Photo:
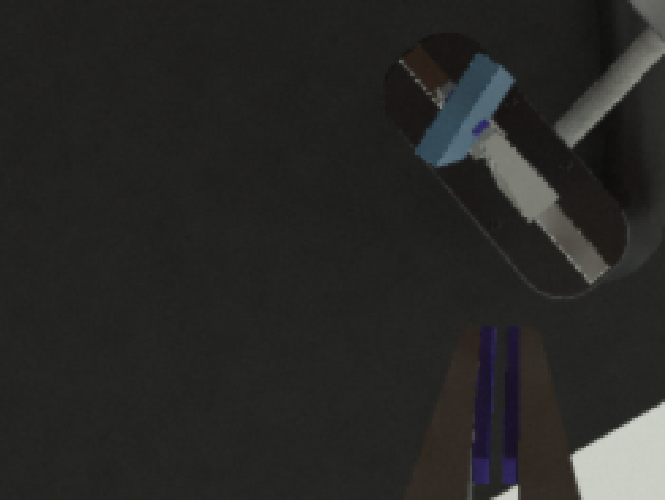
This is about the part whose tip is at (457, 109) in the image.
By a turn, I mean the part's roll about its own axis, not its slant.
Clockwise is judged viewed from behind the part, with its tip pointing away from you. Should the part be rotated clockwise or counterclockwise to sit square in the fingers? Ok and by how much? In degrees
16 deg counterclockwise
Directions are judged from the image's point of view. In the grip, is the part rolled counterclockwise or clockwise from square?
counterclockwise
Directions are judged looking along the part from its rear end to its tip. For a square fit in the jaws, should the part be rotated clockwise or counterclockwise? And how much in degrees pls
16 deg counterclockwise
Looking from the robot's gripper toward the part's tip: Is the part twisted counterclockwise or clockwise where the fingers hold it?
clockwise
